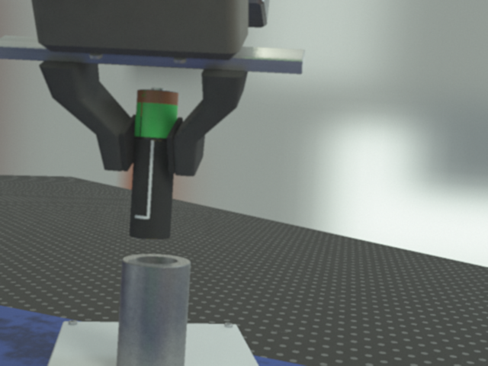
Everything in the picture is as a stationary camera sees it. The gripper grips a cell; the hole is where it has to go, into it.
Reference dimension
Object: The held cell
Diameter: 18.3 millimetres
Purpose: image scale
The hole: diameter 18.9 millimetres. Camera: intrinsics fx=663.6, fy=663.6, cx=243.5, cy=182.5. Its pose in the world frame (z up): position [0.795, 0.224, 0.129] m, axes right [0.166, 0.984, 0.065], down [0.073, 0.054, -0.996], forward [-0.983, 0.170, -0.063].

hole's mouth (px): (156, 260)
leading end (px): (149, 236)
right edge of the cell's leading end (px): (170, 237)
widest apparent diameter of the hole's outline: 42 px
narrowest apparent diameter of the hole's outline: 8 px
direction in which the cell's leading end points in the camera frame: [-0.07, 1.00, 0.06]
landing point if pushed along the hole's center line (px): (148, 258)

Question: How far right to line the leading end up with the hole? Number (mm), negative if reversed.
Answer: 3.7

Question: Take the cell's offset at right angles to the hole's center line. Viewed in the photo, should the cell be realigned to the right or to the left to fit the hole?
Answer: Right

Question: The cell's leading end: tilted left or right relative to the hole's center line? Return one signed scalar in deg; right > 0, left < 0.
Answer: 0

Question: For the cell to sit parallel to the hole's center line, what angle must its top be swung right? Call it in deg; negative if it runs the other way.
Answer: 0

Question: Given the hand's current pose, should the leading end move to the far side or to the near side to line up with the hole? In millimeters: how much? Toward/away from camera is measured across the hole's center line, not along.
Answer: Hard to tell from this view: probably between 11.0 mm to the near side and 0.0 mm. I'd look again from closer, or from another side.

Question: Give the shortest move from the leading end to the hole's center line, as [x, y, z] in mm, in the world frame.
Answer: [2.1, 3.6, 0.0]

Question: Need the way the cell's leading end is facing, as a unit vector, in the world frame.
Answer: [0.00, 0.00, -1.00]
